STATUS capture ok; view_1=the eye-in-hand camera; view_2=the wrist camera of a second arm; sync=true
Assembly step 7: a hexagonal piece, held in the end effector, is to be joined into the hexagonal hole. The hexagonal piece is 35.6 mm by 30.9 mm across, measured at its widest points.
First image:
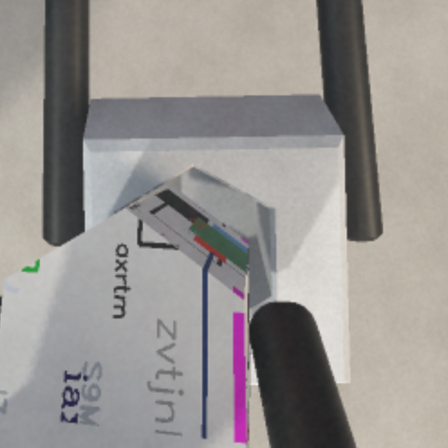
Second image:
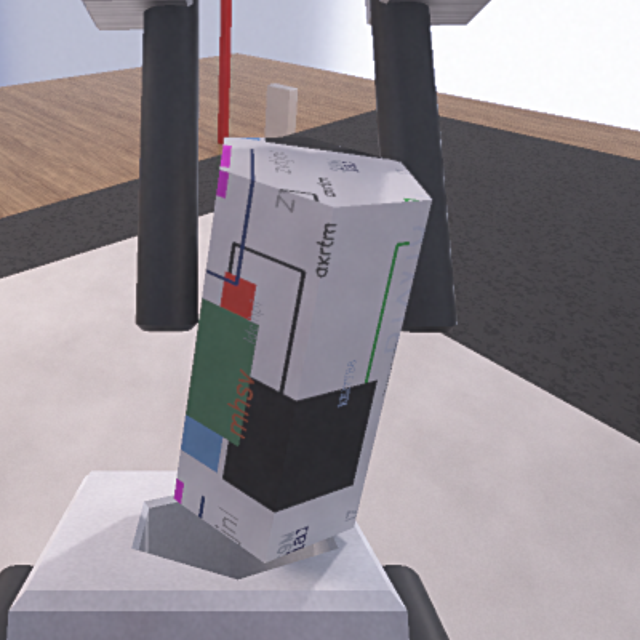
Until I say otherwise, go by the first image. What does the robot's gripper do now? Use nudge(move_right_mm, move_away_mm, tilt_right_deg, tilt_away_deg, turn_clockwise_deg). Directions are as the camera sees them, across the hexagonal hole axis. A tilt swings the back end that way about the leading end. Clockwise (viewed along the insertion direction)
nudge(5.6, -0.7, 6, 27, -2)
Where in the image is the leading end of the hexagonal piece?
(170, 289)
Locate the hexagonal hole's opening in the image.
(195, 256)
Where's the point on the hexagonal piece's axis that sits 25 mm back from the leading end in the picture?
(154, 316)
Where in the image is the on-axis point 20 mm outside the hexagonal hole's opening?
(203, 330)
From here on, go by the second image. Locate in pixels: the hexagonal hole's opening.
(232, 522)
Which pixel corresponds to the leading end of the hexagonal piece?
(262, 471)
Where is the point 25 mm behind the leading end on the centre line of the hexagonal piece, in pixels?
(283, 353)
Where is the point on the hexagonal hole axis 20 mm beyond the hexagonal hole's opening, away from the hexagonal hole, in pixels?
(231, 403)
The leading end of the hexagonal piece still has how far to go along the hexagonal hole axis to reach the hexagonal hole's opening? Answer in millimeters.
8 mm
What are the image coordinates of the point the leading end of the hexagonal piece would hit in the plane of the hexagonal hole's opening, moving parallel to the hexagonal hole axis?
(262, 520)
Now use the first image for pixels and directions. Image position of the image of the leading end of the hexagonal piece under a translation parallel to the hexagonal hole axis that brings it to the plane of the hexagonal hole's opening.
(169, 261)
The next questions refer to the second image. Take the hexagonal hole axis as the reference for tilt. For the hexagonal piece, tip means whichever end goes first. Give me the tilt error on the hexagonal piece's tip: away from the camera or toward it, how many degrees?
Away from the camera, 26.7°
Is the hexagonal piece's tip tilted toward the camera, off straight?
No.
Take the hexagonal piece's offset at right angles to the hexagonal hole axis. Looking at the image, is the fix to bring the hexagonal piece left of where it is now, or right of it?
The fix is to bring it left.
